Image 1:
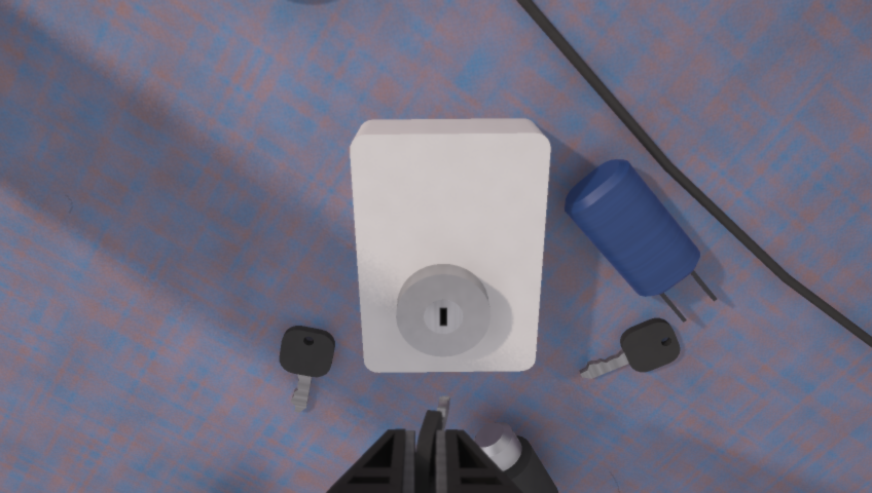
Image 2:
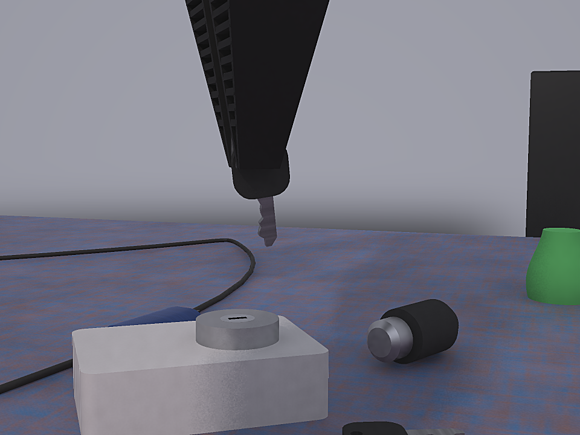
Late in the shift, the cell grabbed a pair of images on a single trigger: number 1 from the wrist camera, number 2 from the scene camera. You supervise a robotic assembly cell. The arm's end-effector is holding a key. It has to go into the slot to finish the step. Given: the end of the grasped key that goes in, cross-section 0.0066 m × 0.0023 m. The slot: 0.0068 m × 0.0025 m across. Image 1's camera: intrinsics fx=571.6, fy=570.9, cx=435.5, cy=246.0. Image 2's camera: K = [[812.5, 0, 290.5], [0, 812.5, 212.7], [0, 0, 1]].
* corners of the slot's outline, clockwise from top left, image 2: [227, 318], [245, 316], [247, 318], [229, 319]
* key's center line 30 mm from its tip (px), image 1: [428, 463]
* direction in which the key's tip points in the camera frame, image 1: [0.16, -0.25, 0.96]
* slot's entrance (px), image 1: [443, 316]
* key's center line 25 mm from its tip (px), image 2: [261, 179]
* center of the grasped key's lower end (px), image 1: [446, 399]
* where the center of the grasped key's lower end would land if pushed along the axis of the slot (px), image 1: [444, 348]
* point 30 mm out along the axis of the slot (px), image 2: [237, 236]
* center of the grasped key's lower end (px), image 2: [268, 245]
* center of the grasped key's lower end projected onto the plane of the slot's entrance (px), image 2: [268, 315]
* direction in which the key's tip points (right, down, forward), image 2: [0.09, 0.95, 0.31]
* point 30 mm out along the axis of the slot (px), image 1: [445, 372]
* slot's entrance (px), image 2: [237, 318]

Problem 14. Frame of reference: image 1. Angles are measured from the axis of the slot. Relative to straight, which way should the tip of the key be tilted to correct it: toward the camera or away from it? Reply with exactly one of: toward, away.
toward

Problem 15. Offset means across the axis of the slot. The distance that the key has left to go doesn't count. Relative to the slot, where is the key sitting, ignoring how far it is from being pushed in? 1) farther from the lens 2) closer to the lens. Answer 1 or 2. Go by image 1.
1

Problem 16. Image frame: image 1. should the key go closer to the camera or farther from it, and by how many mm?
closer to the camera, 11.8 mm
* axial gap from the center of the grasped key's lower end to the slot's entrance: 26.3 mm

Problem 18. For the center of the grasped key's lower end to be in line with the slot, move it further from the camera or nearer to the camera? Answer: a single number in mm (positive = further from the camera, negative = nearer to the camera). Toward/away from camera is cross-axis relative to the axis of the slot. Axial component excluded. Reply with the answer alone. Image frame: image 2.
-3.3

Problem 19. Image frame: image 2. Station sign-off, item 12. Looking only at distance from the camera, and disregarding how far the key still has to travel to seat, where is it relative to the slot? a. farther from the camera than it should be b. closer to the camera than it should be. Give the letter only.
a
